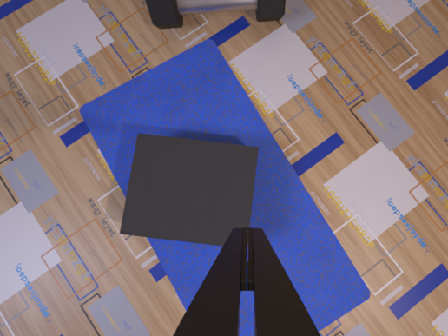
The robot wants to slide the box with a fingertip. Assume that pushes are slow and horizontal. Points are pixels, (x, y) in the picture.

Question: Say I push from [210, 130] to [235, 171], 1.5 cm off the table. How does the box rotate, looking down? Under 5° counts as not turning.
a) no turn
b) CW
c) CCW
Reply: b
